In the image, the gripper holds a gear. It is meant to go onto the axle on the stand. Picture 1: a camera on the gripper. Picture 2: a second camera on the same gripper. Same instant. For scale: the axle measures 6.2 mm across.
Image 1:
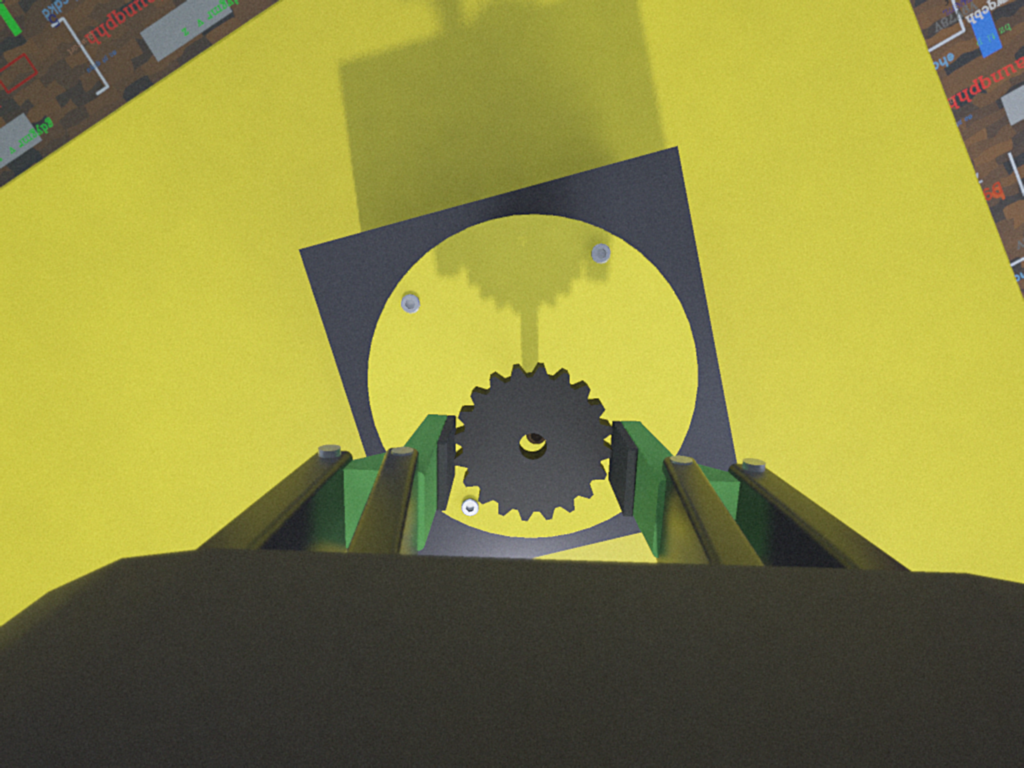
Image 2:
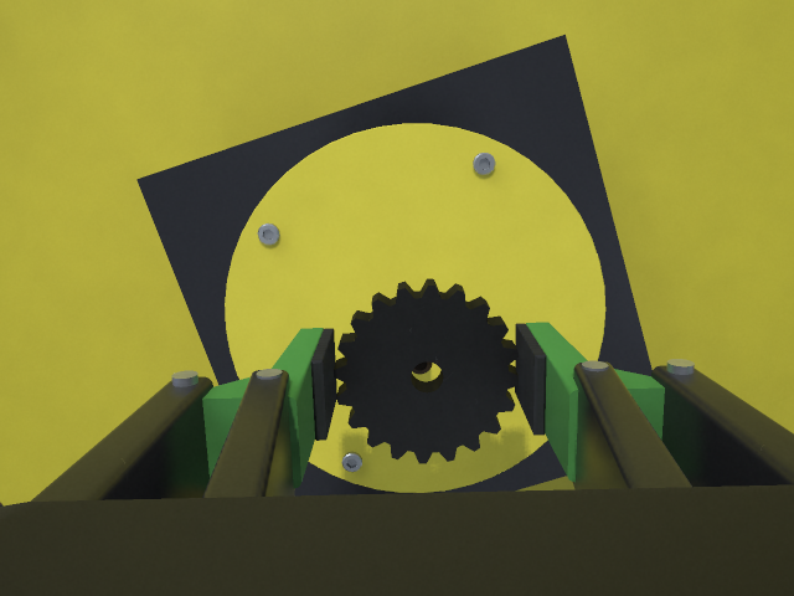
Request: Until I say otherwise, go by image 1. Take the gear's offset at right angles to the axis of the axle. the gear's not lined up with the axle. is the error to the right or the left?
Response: to the left
